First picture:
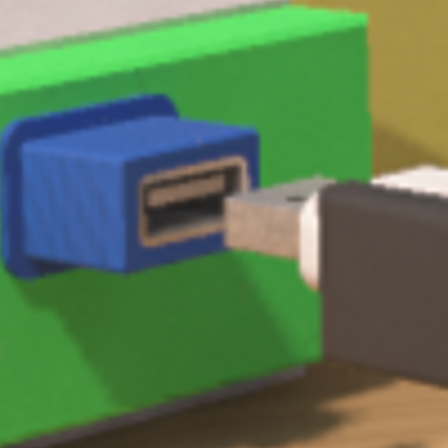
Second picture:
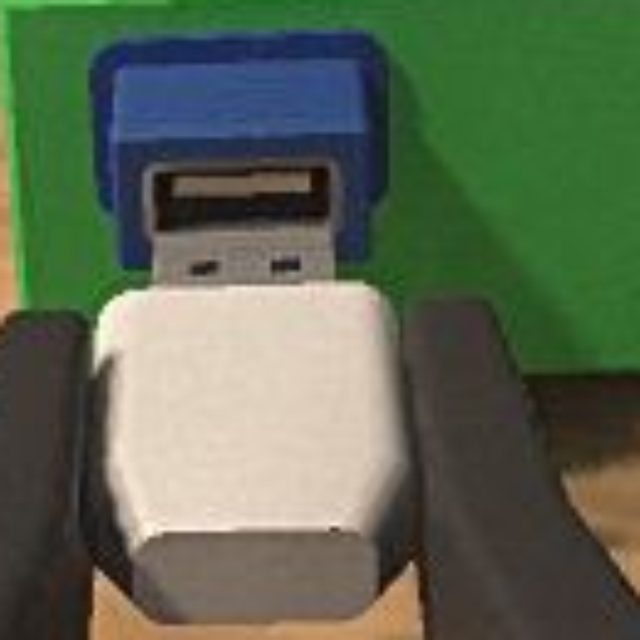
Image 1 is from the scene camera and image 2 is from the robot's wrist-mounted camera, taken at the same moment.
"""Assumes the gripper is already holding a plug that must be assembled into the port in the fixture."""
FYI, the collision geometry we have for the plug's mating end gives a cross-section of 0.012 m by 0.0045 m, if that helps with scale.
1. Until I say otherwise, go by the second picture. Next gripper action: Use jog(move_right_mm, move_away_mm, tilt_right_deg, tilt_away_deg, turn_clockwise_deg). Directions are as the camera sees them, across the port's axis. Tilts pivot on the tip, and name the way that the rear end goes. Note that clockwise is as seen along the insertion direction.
jog(0.0, 0.1, 0, 0, 0)
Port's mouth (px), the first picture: (193, 201)
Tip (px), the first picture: (271, 211)
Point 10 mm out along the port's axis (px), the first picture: (272, 213)
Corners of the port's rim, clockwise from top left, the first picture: (142, 184), (241, 162), (243, 217), (145, 240)
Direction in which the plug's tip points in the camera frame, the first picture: [-0.70, -0.04, 0.71]
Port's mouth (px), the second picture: (242, 201)
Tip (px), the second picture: (244, 259)
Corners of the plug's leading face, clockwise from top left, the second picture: (154, 232), (332, 226), (333, 286), (157, 292)
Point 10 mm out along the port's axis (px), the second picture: (244, 262)
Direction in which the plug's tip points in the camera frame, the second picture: [0.05, -0.44, 0.90]
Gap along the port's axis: 9.9 mm
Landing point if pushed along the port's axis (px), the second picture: (242, 199)
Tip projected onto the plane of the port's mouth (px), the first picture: (193, 199)
